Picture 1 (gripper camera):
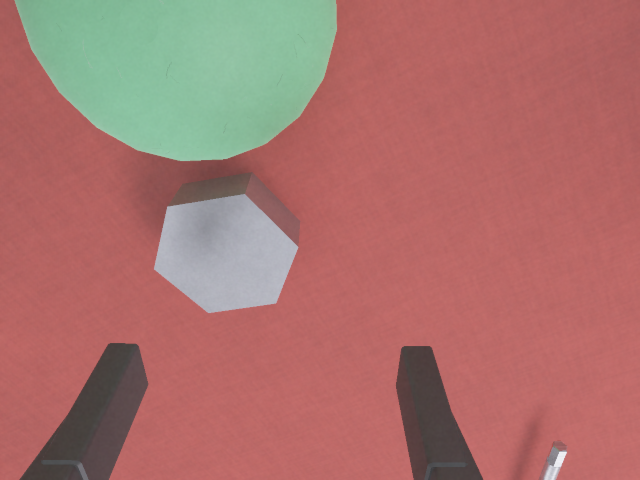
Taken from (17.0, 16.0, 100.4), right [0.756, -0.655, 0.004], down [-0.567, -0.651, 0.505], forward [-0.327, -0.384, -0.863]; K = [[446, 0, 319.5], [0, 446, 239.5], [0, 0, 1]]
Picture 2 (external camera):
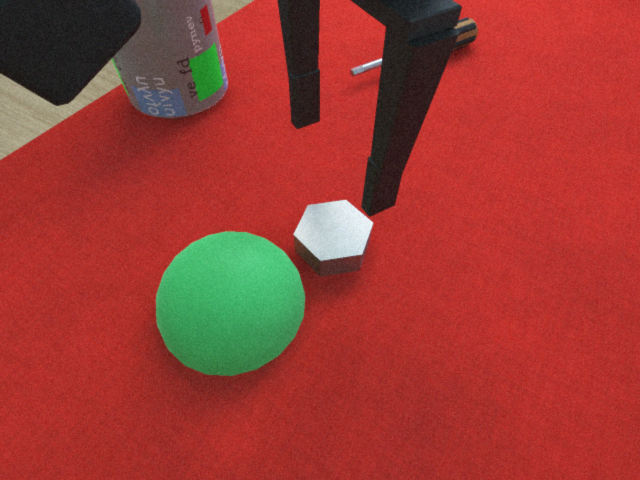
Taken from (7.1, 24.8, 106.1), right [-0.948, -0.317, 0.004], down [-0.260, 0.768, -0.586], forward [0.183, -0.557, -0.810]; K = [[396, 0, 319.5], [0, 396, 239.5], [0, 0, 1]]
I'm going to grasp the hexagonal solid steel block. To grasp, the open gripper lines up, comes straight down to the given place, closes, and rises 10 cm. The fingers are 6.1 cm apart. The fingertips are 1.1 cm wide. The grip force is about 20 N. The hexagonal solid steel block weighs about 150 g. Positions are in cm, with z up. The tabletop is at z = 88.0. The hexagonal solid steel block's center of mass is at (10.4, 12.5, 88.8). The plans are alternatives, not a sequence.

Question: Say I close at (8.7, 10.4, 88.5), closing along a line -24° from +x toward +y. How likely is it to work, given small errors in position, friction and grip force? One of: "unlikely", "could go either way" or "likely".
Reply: unlikely

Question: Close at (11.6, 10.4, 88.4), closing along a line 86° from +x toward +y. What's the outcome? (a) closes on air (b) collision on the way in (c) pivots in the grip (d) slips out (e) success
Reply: b
